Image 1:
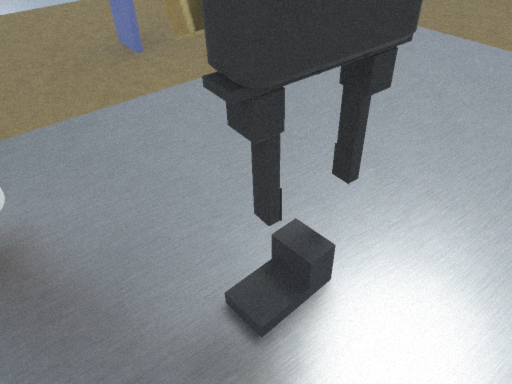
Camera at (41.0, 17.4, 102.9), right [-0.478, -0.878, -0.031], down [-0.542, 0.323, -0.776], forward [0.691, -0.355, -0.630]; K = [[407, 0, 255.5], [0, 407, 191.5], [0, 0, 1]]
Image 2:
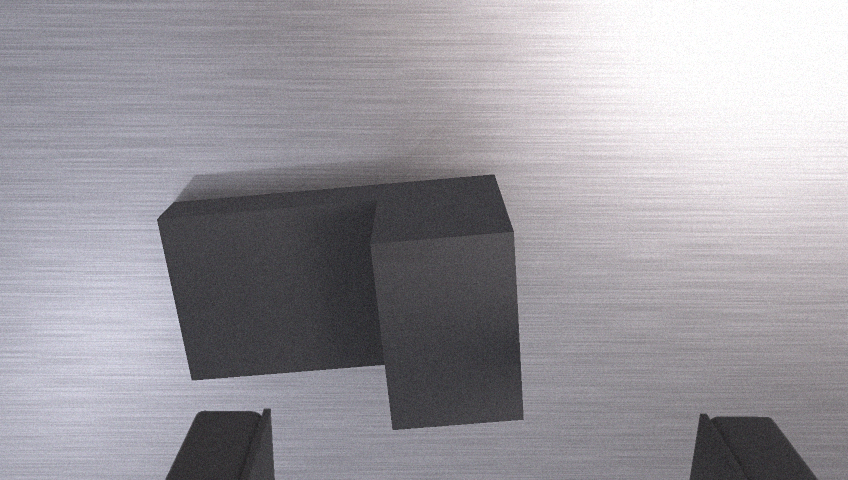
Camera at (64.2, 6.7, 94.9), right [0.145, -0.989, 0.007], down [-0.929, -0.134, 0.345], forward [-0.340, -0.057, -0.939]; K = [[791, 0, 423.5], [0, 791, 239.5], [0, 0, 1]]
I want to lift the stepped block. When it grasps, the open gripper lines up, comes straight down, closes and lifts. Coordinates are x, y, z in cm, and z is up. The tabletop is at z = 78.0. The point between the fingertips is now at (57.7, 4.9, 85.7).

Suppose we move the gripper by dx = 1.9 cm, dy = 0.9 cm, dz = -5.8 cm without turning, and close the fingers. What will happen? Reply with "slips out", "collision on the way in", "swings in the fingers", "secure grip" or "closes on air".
secure grip

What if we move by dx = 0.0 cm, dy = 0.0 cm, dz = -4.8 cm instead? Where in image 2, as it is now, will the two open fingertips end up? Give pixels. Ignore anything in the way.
(316, 310) and (611, 313)

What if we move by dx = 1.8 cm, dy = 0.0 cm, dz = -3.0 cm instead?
(313, 257) and (661, 262)

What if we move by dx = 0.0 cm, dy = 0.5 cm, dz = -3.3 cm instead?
(277, 341) and (603, 345)

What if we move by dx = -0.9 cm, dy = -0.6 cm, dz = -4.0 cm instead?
(336, 372) and (641, 376)

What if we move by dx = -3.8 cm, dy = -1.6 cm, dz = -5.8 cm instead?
(373, 454) and (631, 456)
